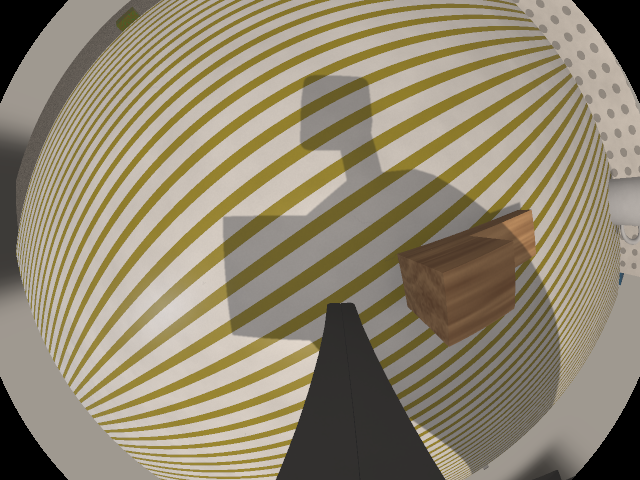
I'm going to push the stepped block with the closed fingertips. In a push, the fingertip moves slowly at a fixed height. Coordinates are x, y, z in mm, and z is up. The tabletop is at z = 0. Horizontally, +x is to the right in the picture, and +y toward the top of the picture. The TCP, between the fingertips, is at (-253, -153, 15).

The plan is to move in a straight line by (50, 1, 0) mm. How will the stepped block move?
It slides, and turns counterclockwise by about 15° (seen from above).
